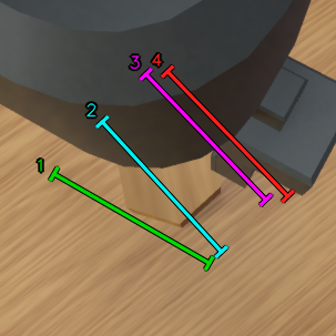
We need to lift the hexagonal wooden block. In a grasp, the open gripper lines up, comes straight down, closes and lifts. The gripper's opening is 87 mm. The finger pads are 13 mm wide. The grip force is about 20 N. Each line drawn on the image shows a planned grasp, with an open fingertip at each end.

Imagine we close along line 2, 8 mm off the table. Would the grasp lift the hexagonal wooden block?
Yes
